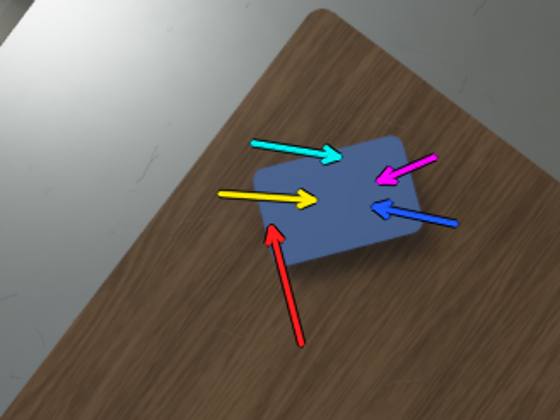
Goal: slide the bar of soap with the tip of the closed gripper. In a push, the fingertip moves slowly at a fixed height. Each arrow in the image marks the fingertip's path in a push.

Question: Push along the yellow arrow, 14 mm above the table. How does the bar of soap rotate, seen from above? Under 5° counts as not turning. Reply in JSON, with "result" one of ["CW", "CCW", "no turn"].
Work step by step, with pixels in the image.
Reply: The push goes from (220, 193) to (313, 200).
In the image, it goes mostly right.
The center of mass is at (335, 200).
The push's line passes through the center of mass.
Pushing right, through the center of mass, slides it with almost no turn.
Answer: {"result": "no turn"}
